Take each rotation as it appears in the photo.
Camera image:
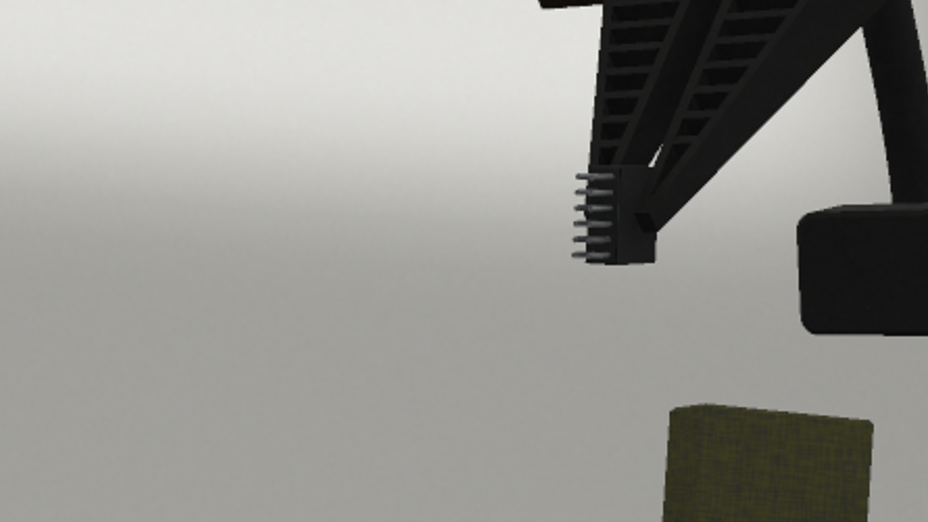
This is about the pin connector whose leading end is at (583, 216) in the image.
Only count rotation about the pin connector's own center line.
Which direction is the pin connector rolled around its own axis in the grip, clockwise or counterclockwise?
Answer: clockwise
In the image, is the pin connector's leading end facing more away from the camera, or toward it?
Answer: toward
